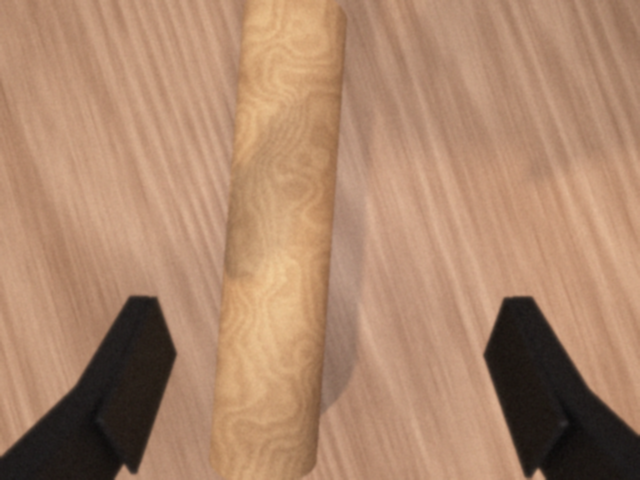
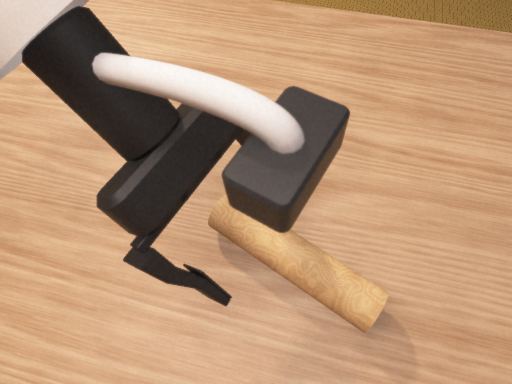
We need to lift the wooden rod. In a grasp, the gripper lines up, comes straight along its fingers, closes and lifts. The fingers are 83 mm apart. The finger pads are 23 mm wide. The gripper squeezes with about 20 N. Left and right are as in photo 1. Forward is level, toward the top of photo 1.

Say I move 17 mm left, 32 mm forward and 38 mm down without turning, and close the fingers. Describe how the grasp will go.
It's held firmly, and lifts cleanly.

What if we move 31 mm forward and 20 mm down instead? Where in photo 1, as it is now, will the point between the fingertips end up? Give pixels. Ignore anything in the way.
(328, 214)

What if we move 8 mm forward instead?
(328, 294)

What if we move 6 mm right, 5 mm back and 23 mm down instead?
(348, 329)

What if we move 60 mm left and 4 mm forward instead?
(96, 311)
